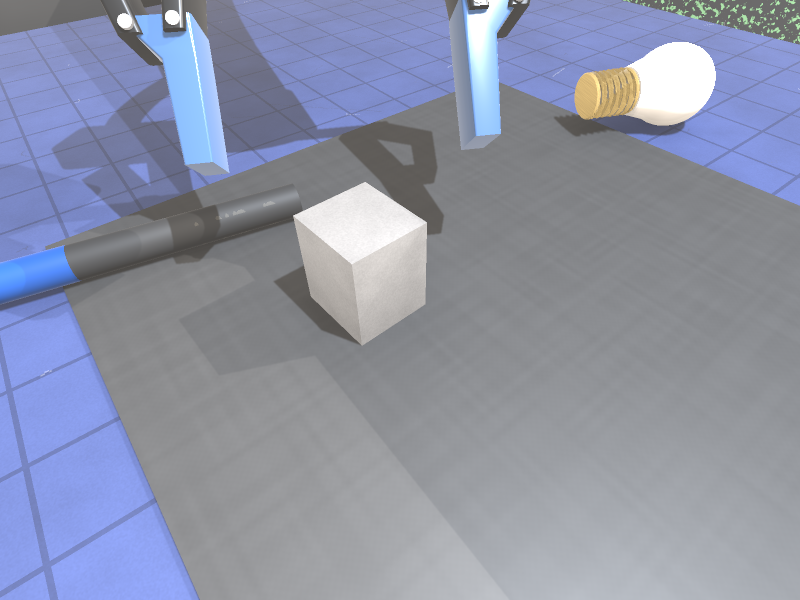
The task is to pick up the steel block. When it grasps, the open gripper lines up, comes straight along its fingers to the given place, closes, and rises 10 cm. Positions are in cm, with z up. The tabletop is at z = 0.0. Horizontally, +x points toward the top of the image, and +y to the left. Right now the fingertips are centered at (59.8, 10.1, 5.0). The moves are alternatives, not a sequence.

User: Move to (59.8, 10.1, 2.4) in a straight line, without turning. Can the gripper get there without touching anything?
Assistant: Yes

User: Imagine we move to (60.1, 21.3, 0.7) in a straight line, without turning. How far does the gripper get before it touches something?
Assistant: About 9.4 cm

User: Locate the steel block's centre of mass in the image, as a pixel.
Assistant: (363, 262)

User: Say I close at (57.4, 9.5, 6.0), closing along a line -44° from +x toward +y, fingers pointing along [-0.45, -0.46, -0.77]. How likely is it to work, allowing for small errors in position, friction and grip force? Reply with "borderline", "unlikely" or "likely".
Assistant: unlikely

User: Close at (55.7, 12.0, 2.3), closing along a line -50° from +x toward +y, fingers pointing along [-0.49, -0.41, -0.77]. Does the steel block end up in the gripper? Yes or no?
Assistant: Yes

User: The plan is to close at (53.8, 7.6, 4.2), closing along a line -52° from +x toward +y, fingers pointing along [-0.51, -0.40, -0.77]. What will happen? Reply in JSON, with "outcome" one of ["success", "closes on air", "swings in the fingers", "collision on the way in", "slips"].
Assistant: {"outcome": "closes on air"}

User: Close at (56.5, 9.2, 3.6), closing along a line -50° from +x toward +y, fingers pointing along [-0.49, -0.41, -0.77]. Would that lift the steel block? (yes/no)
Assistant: yes

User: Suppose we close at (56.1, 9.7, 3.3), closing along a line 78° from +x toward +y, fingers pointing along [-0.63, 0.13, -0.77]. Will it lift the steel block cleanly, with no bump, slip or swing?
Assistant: Yes.

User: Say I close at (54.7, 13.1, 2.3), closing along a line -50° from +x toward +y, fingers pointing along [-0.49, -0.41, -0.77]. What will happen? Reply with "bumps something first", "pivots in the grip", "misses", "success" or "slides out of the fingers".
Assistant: bumps something first

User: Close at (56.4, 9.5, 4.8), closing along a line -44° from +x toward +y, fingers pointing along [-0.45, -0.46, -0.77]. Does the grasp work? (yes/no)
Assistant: no

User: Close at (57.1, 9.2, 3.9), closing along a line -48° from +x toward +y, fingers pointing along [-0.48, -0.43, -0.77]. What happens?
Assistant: It's held firmly, and lifts cleanly.

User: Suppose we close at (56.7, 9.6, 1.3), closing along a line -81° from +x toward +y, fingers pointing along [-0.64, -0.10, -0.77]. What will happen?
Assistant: It's held firmly, and lifts cleanly.

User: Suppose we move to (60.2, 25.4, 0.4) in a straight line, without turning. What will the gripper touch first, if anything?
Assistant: The marker
